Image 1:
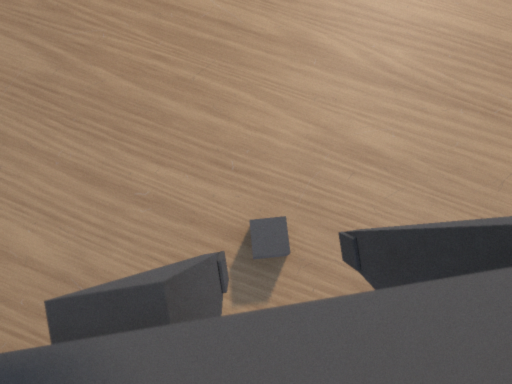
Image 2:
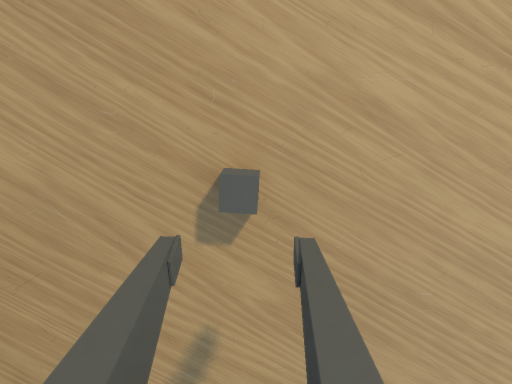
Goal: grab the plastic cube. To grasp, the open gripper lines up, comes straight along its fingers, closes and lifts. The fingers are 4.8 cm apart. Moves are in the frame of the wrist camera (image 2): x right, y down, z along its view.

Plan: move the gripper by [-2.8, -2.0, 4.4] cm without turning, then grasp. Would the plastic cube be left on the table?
Yes.

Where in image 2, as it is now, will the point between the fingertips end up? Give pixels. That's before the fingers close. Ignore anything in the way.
[188, 198]

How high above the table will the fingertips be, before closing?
1.4 cm
